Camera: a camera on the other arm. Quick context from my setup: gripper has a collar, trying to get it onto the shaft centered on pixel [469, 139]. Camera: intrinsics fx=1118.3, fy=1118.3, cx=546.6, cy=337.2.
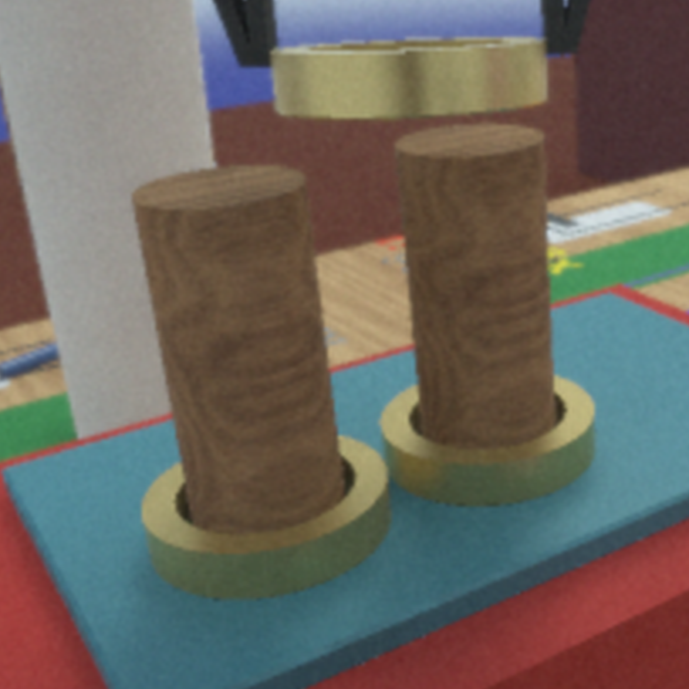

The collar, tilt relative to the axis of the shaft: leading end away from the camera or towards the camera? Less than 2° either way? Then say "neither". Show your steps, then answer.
If it were straight, the collar would be seen about 80° from end-on
It's seen about 85° from end-on
Its upper end leans 85 - 80 = 5° away from the camera, so its leading end points towards the camera
=> towards

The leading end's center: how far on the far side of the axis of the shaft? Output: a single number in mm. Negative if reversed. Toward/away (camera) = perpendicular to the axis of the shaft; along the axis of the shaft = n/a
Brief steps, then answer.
Leading end at [413, 104], shaft at [469, 139]
Gap along the axis ≈ 8.4 mm
Pushed straight on, it lands at [419, 171]
Its miss has a component of 28.4 px towards the camera
Scale that way ≈ 1.7 px/mm
Offset = 28.4 / 1.7 = 16.7 mm
=> -16.7

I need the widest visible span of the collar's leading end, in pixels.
271 px

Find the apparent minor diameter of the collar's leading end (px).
25 px

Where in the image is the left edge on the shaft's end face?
[394, 144]

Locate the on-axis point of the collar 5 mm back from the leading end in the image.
[410, 63]

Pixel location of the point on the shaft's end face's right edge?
[543, 135]

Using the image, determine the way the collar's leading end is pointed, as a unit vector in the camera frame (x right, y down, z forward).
[0.04, 0.95, 0.30]
